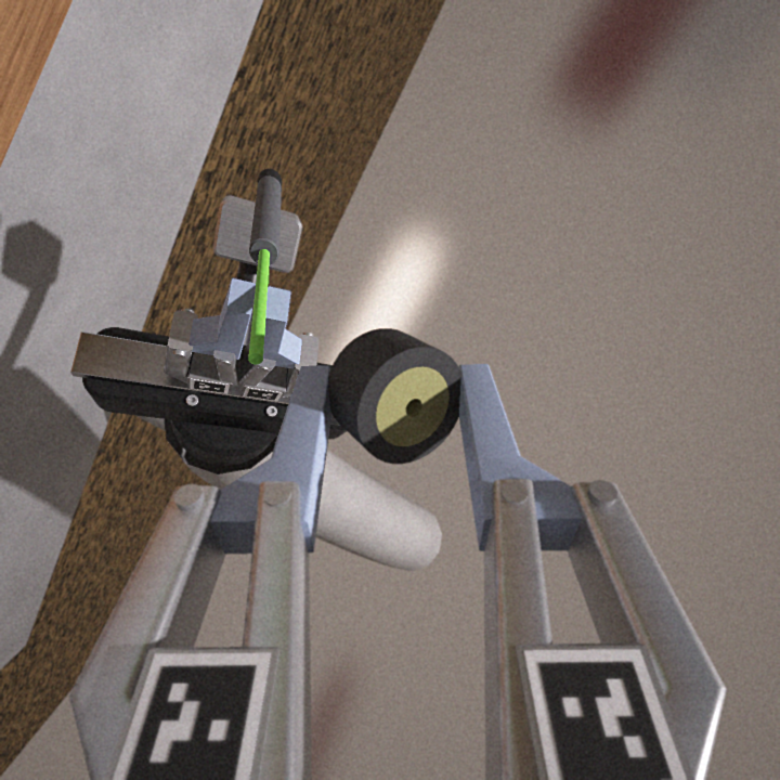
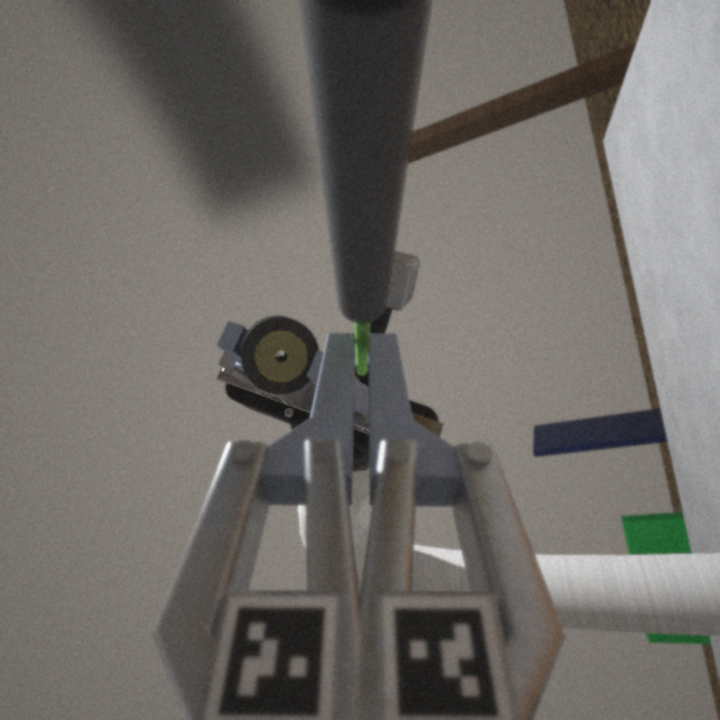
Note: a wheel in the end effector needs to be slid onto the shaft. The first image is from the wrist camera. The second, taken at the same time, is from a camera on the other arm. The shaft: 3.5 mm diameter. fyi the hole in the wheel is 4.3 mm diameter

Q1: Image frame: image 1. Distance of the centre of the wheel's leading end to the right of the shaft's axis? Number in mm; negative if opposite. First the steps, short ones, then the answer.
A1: Leading end at (377, 381), shaft at (255, 360)
Gap along the axis ≈ 9.4 mm
Pushed straight on, it lands at (372, 358)
Its miss has a component of 116.6 px to the right
Scale that way ≈ 4.0 px/mm
Offset = 116.6 / 4.0 = 29.2 mm
=> +29.2

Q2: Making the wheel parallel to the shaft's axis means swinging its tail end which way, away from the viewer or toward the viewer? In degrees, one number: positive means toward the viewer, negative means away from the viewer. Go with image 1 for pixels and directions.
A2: -18

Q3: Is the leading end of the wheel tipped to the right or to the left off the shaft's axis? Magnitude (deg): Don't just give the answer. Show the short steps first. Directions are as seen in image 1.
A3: Leading end at (377, 381)
10 mm back along its center line: (398, 396)
If it were straight, that would be at (382, 409)
The difference has a component of 15.2 px to the right
At about 4.32 px/mm, that's 15.2 / 4.32 = 3.5 mm
Its tail end leans asin(3.5 / 10) = 20° that way, so its leading end points to the left
=> Left, 20°

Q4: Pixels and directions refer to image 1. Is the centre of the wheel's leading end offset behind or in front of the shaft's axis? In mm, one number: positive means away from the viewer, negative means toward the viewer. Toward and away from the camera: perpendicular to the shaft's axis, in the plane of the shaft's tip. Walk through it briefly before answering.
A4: Image 1: leading end at (377, 381), shaft at (255, 360)
Image 2: leading end at (281, 356), shaft at (361, 370)
Let g be the gap along the axis, d the offset away from image 1's camera, and s the offset to the right in image 1
s ≈ 29.1 mm
In image 1 it looks 2.4 mm out along the axis: 0.61 g + 0.78 d - 0.15 s = 2.4
In image 2 it looks -4.8 mm out along the axis: 0.24 g + 0.93 d - 0.28 s = -4.8
Solving: g = 9.7 mm, d = 1.1 mm
=> +1.1
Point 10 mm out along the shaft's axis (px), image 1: (253, 387)
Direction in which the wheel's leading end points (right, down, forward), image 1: [-0.50, -0.35, 0.79]
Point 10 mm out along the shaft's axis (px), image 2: (361, 377)
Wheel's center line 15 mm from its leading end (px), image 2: (278, 351)
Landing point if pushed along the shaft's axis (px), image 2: (276, 349)

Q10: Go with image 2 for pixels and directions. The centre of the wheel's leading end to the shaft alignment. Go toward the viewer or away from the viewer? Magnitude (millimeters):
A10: Toward, 16.5 mm

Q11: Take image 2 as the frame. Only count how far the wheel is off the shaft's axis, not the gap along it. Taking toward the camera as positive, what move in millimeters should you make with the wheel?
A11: 16.5 mm
